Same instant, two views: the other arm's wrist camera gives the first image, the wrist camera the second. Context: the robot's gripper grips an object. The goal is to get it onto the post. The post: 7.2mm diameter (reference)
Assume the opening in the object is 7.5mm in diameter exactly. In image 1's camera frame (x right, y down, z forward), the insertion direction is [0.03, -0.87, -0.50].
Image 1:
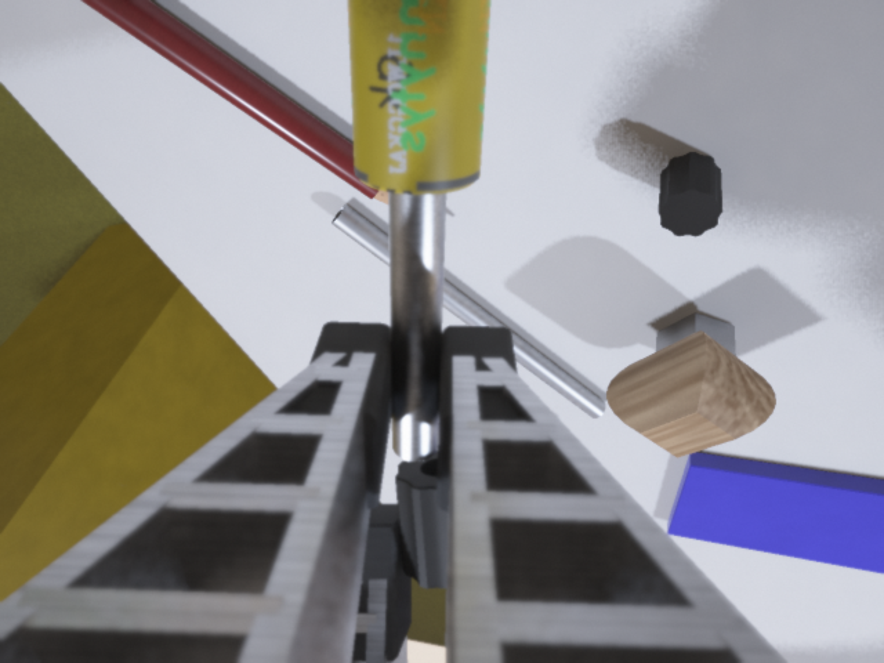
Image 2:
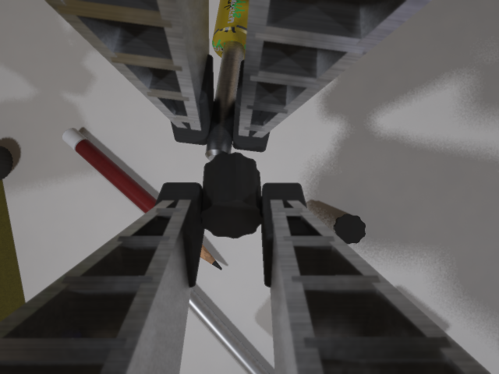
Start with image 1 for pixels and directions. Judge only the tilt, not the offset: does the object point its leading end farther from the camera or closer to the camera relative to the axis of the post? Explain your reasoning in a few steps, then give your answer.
Leading end at [443, 466]
10 mm back along its center line: [447, 524]
If it were straight, that would be at [441, 511]
The difference has a component of 14.6 px closer to the camera
At about 4.63 px/mm, that's 14.6 / 4.63 = 3.2 mm
Its rear end leans asin(3.2 / 10) = 19° that way, so its leading end points farther from the camera
Final answer: farther
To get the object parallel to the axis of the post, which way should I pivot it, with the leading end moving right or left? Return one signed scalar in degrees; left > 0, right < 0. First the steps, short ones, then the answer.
Leading end at [443, 466]
10 mm back along its center line: [447, 524]
If it were straight, that would be at [441, 511]
The difference has a component of 5.7 px right
At about 6.05 px/mm, that's 5.7 / 6.05 = 0.9 mm
Its rear end leans asin(0.9 / 10) = 5° that way, so its leading end points left
Final answer: -5
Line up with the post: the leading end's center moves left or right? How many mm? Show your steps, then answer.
Leading end at [443, 466], post at [415, 450]
Gap along the axis ≈ 3.4 mm
Pushed straight on, it lands at [443, 450]
Its miss has a component of 28.5 px right
Scale that way ≈ 6.39 px/mm
Offset = 28.5 / 6.39 = 4.5 mm
Final answer: 4.5 mm left
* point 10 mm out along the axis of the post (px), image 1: [414, 497]
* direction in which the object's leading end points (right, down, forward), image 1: [-0.07, -0.98, -0.20]
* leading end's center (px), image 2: [231, 172]
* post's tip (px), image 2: [217, 159]
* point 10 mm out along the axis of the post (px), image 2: [212, 191]
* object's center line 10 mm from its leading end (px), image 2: [231, 199]
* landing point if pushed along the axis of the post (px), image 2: [233, 161]
